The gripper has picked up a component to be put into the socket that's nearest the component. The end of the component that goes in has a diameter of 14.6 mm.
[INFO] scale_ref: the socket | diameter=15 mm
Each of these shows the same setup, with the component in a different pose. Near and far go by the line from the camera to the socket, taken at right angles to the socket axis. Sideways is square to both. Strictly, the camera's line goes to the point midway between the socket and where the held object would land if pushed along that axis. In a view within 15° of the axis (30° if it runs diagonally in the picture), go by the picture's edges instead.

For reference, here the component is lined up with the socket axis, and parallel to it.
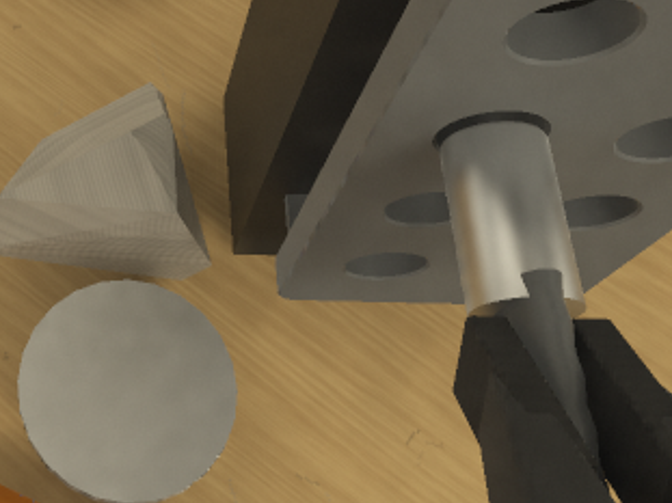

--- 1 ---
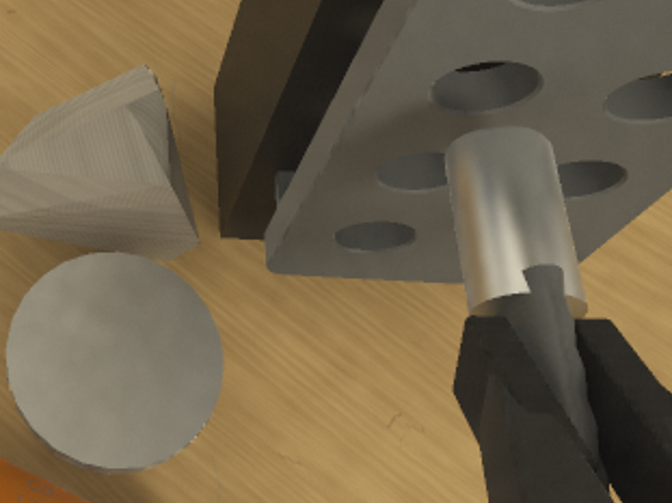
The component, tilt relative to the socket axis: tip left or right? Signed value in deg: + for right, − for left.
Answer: 0
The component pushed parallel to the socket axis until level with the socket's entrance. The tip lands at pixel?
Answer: (486,98)

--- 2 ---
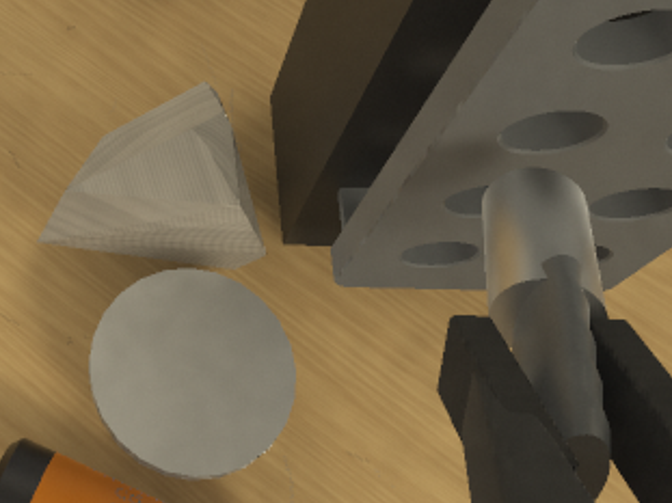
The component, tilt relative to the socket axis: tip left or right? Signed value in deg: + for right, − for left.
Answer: 2
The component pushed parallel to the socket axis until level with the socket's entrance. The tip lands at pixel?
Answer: (518,135)
